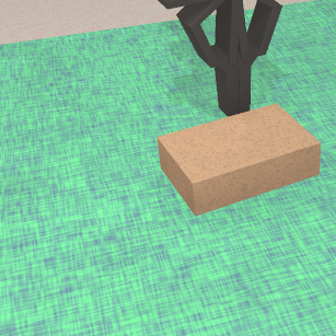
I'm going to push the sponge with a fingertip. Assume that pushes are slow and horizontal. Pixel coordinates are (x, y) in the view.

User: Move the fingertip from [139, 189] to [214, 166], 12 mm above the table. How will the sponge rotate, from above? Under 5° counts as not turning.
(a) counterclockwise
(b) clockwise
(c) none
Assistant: c
